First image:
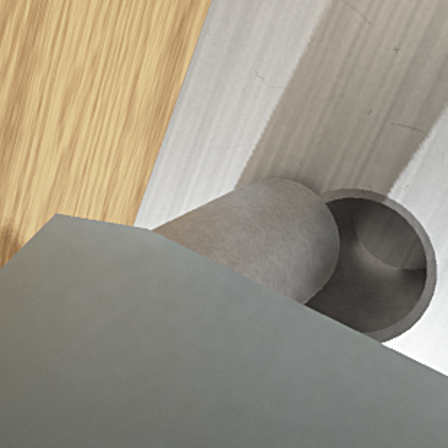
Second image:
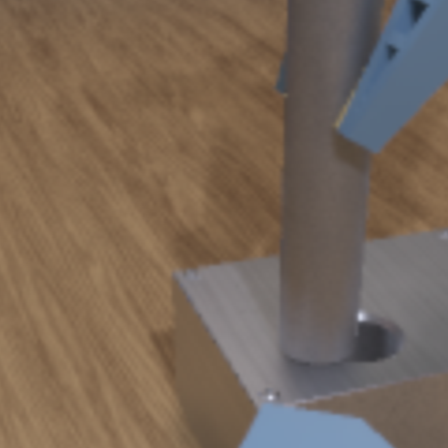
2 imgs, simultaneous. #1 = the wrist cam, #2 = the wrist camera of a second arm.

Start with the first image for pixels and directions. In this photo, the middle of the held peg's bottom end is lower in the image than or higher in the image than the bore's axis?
Higher

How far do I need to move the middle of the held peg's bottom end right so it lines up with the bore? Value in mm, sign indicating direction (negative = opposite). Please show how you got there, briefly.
Tip at (274, 242), bore at (350, 269)
Gap along the axis ≈ 1.5 mm
Pushed straight in, it lands at (277, 240)
Its miss has a component of 75.7 px left
Scale that way ≈ 5.41 px/mm
Offset = 75.7 / 5.41 = 14.0 mm
Final answer: 14.0

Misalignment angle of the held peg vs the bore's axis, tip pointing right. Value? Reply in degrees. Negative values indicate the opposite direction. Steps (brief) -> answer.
Tip at (274, 242)
10 mm back along its center line: (255, 254)
If it were straight, that would be at (255, 254)
The difference has a component of 0.0 px left
At about 5.46 px/mm, that's 0.0 / 5.46 = 0.0 mm
Its rear end leans asin(0.0 / 10) = 0° that way
Final answer: 0

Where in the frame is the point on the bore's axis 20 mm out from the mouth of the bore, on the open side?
(317, 299)

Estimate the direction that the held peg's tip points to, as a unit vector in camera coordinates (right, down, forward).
[0.52, -0.28, 0.81]

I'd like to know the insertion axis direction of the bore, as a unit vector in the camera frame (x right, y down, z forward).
[0.52, -0.28, 0.81]

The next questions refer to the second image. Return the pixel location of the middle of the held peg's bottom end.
(317, 342)

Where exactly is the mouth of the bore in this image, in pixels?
(358, 336)

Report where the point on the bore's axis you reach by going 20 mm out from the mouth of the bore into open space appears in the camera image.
(362, 279)

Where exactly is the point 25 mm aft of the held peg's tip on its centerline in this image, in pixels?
(321, 269)

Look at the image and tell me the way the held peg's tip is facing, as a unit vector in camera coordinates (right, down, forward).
[-0.03, 0.81, 0.59]

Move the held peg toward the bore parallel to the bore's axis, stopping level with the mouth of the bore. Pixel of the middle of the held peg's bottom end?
(317, 346)
